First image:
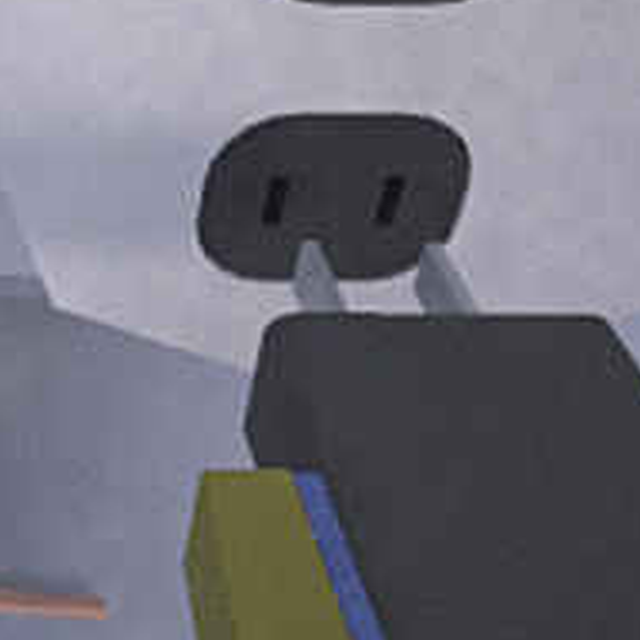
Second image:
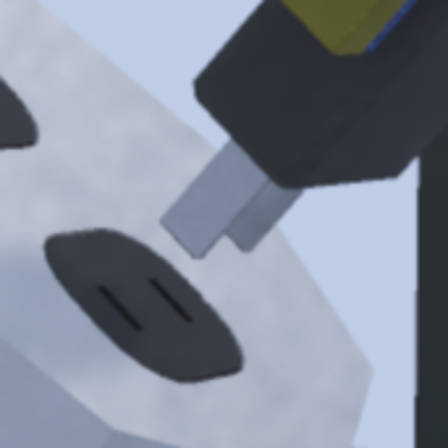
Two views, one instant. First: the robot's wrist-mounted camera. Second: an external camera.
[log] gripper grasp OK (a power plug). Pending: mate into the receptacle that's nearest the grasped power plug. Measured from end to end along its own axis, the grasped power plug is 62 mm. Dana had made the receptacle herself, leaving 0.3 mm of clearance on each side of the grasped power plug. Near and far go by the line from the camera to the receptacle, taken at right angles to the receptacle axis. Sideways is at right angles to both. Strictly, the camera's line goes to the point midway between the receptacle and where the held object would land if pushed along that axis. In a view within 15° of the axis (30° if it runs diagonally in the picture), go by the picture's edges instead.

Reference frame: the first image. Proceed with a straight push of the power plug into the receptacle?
Yes. It's lined up and straight, so slide it straight in.
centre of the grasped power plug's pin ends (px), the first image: (363, 263)
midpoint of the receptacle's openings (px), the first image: (332, 201)
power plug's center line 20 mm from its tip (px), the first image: (434, 405)
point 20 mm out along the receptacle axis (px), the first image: (395, 326)
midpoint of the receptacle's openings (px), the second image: (145, 304)
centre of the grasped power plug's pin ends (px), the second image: (203, 238)
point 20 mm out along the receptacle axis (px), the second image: (256, 178)
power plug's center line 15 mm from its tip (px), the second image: (287, 142)
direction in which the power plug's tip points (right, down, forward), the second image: [-0.63, 0.71, 0.31]
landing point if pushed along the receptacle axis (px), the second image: (145, 304)
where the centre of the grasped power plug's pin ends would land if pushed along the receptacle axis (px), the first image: (332, 201)
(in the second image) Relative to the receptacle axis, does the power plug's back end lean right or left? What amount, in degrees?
0°
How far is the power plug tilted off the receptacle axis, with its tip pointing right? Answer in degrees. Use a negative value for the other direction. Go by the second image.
0
